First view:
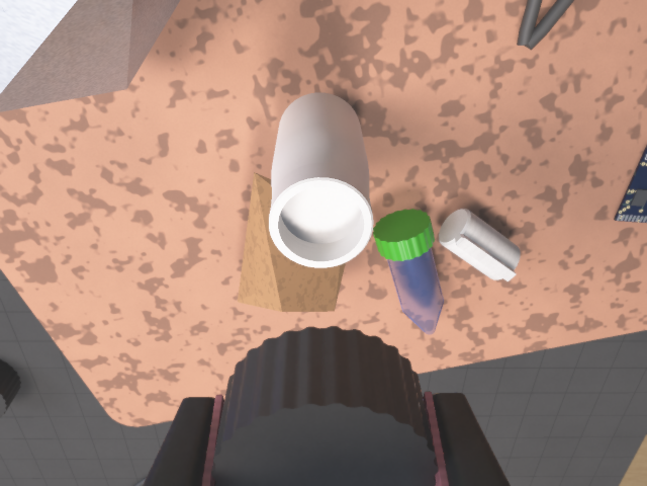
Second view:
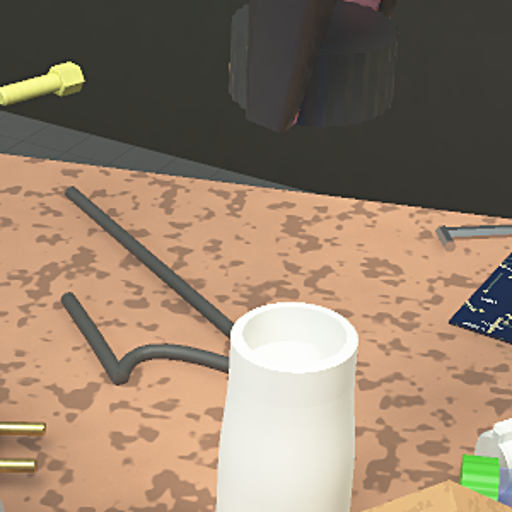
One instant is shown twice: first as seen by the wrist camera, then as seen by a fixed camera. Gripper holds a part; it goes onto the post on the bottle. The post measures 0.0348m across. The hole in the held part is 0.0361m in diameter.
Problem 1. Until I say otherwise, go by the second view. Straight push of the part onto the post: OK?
Yes. It's lined up and straight, so guide it straight on.
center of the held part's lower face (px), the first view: (323, 398)
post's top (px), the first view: (321, 226)
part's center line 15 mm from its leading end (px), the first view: (324, 462)
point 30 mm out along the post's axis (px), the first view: (321, 280)
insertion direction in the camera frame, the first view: [-0.01, -0.54, 0.84]
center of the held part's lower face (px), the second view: (311, 92)
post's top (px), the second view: (294, 334)
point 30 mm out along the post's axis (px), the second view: (301, 238)
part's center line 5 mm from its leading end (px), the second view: (312, 74)
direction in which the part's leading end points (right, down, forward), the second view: [-0.10, 0.90, 0.43]
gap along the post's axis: 72.0 mm
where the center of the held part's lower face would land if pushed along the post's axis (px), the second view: (295, 334)
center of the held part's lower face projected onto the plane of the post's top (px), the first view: (321, 226)
